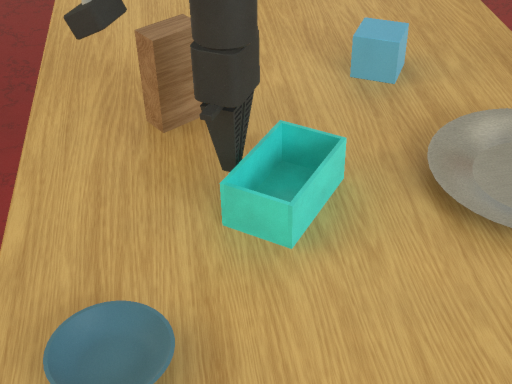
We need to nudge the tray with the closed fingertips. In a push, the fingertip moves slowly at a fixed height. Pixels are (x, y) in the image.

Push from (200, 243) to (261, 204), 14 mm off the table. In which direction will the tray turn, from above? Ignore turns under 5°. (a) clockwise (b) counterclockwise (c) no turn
c

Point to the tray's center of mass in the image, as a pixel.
(285, 185)
